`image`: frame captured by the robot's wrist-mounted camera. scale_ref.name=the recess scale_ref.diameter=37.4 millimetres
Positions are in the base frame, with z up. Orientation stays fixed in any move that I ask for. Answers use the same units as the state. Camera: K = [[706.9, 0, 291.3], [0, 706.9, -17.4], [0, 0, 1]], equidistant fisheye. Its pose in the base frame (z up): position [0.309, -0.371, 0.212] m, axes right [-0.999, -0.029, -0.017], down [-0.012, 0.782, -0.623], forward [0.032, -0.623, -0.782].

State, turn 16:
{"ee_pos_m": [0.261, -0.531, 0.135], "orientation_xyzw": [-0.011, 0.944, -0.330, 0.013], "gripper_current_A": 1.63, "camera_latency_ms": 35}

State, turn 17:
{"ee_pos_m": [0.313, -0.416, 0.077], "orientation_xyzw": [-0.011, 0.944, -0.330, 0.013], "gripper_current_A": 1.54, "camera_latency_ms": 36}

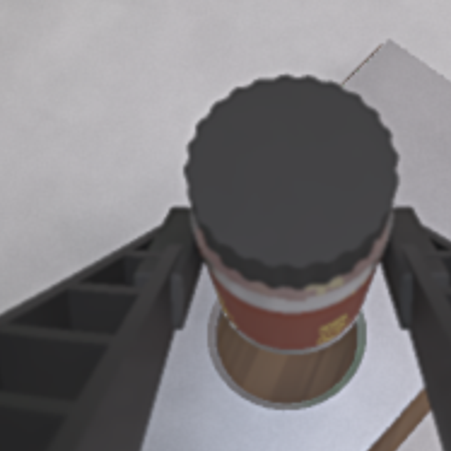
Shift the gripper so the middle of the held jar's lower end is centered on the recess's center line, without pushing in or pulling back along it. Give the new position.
[0.315, -0.410, 0.077]
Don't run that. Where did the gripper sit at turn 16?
[0.261, -0.531, 0.135]
